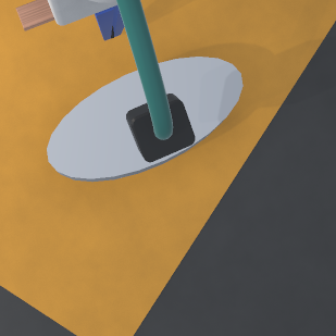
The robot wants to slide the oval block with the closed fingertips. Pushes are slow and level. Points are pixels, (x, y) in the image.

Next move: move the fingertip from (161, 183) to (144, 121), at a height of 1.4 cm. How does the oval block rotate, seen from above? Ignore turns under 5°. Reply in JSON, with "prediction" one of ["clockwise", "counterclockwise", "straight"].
{"prediction": "straight"}
